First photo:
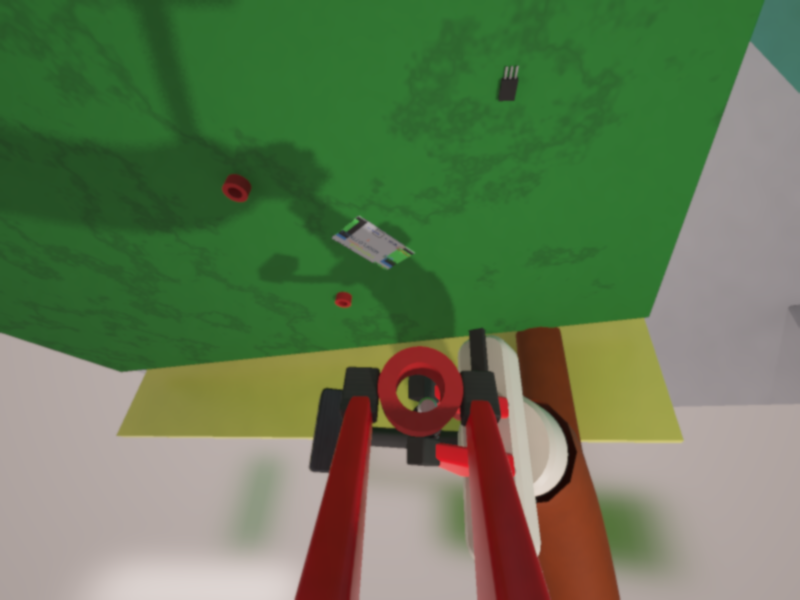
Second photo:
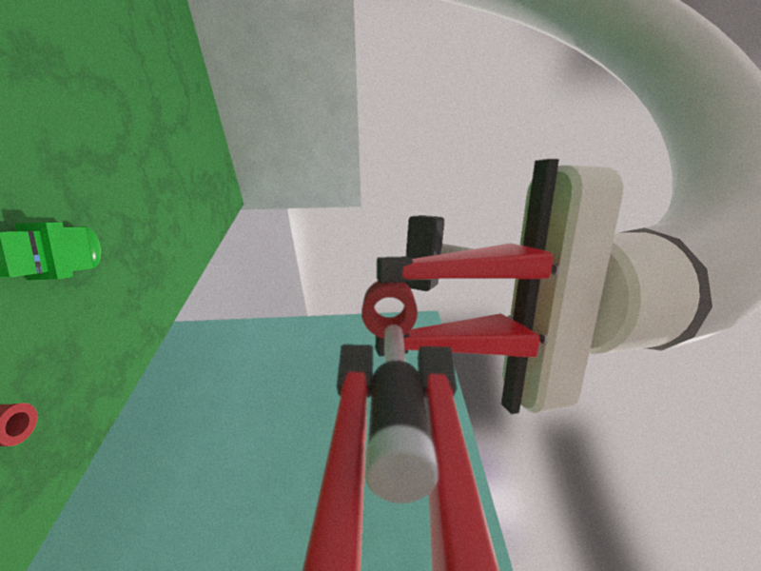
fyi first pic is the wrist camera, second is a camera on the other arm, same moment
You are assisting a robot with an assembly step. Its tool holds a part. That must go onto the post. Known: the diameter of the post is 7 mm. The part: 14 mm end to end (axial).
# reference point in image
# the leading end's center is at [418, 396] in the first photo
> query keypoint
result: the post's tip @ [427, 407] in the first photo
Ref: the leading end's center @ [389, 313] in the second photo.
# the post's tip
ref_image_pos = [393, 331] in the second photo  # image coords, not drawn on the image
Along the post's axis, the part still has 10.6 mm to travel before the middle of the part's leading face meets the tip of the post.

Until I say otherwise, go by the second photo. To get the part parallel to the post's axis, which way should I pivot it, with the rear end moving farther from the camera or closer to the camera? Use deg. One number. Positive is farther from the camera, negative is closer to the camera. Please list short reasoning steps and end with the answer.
Leading end at [389, 313]
10 mm back along its center line: [389, 305]
If it were straight, that would be at [389, 304]
The difference has a component of 1.1 px farther from the camera
At about 2.06 px/mm, that's 1.1 / 2.06 = 0.5 mm
Its rear end leans asin(0.5 / 10) = 3° that way, so its leading end points closer to the camera
=> -3
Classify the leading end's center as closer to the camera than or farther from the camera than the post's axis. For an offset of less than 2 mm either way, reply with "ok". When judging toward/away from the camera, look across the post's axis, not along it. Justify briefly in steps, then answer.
Leading end at [389, 313], post at [393, 331]
Gap along the axis ≈ 10.6 mm
Pushed straight on, it lands at [389, 324]
Its miss has a component of 7.7 px closer to the camera
Scale that way ≈ 2.3 px/mm
Offset = 7.7 / 2.3 = 3.3 mm
=> closer
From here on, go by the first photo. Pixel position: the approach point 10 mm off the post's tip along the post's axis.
[428, 401]
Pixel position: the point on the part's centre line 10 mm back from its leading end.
[419, 389]
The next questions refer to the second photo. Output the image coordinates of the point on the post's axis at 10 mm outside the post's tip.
[392, 321]
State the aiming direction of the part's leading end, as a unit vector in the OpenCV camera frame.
[-0.01, 0.27, -0.96]
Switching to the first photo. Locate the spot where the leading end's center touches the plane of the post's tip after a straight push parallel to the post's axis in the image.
[418, 402]
